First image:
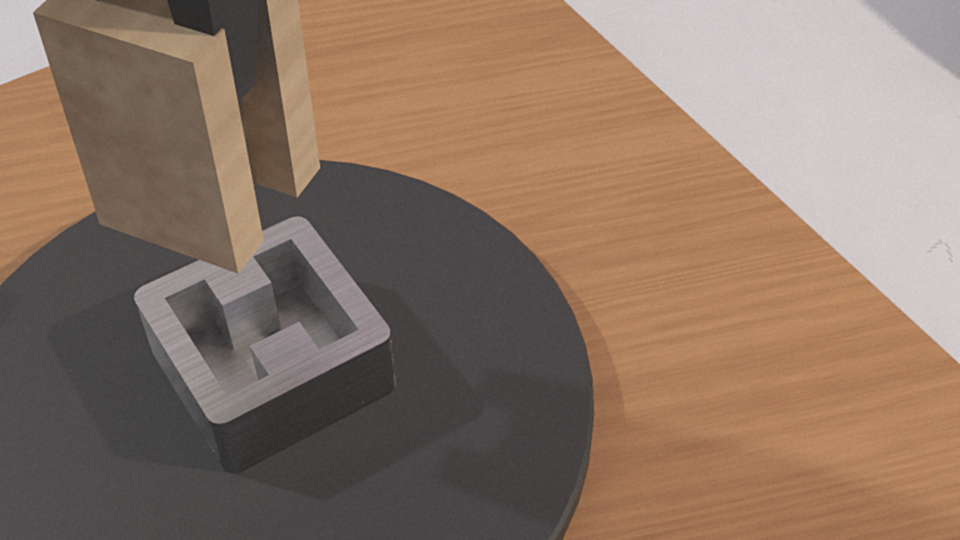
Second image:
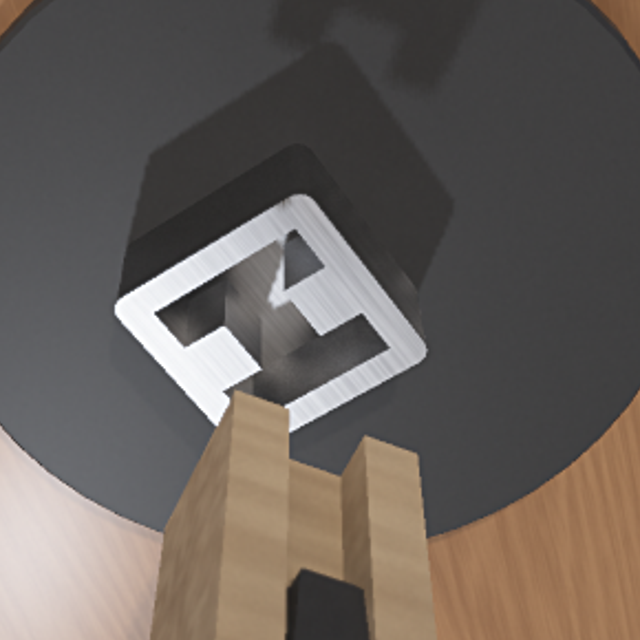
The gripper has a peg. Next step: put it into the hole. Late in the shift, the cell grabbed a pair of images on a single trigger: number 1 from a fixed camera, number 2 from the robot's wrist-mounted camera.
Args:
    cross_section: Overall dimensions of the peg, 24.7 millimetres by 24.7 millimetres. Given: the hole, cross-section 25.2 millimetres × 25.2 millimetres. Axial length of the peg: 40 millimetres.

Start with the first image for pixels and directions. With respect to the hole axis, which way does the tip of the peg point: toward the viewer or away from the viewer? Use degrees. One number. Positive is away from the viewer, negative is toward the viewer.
-1
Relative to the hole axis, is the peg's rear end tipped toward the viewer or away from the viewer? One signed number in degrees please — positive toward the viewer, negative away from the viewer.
-1
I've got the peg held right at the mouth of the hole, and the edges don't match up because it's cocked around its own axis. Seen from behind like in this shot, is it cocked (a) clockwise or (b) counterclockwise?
b
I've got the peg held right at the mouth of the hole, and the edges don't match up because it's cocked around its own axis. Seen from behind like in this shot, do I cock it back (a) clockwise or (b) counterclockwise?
a
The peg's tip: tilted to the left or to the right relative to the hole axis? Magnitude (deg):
1 degree left
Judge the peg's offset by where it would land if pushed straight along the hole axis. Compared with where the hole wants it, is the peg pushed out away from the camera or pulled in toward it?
Pulled in
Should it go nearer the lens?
No
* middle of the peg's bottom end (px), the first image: x=211, y=195
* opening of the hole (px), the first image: x=260, y=313
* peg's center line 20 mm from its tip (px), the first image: x=190, y=97
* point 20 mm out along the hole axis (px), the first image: x=243, y=237
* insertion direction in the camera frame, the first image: [0.01, 0.64, 0.77]
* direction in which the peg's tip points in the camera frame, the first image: [0.00, 0.66, 0.75]
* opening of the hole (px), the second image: x=272, y=330
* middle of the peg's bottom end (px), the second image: x=288, y=492
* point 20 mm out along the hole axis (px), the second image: x=273, y=415
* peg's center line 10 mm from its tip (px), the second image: x=287, y=546
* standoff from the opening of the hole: 32.1 mm
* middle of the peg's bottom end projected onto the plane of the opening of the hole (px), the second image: x=285, y=346
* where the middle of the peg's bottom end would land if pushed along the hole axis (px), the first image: x=243, y=321
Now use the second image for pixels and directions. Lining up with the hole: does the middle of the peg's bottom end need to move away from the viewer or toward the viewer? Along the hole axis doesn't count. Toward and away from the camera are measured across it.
toward
